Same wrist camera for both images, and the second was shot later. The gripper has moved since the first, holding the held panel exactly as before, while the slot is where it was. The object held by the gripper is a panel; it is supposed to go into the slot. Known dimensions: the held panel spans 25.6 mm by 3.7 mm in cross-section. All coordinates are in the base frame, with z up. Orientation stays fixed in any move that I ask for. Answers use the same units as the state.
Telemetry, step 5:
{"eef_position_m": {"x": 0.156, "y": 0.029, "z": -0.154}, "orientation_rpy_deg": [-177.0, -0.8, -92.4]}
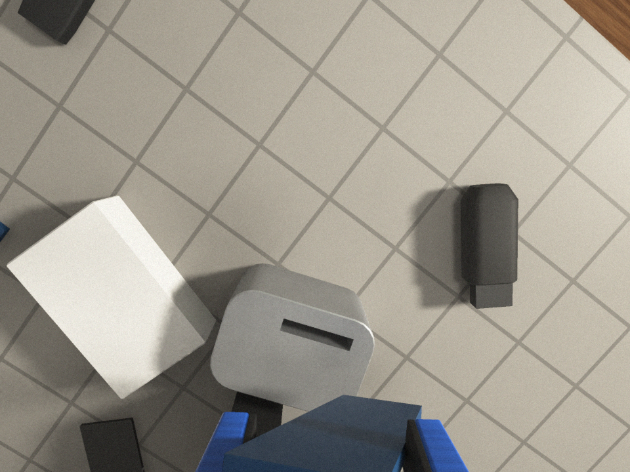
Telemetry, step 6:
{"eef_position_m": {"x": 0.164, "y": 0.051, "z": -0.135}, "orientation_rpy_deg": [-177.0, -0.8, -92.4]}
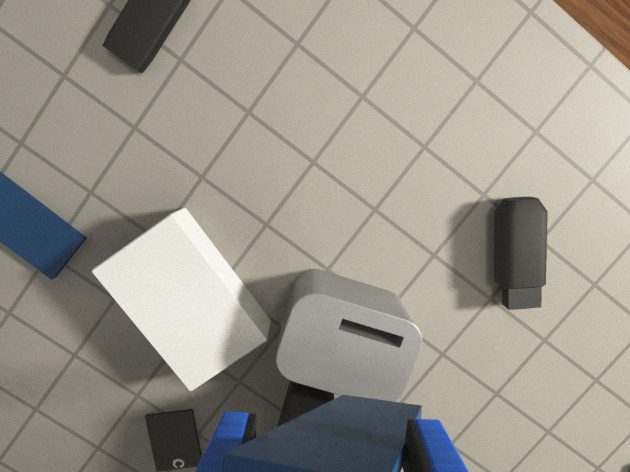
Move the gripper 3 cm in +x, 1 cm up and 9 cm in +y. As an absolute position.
{"x": 0.194, "y": 0.141, "z": -0.125}
